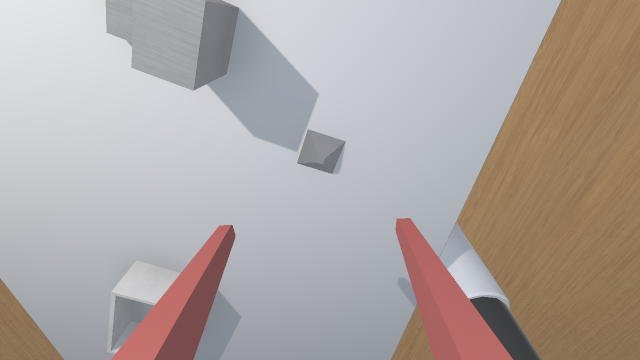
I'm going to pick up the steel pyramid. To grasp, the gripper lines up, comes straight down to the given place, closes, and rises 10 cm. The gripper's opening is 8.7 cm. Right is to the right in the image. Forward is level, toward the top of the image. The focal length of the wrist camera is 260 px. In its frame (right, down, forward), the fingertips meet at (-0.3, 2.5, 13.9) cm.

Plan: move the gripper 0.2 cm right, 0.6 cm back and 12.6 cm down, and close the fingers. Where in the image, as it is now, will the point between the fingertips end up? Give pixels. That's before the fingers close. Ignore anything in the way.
(319, 145)

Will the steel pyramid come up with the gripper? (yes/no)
no
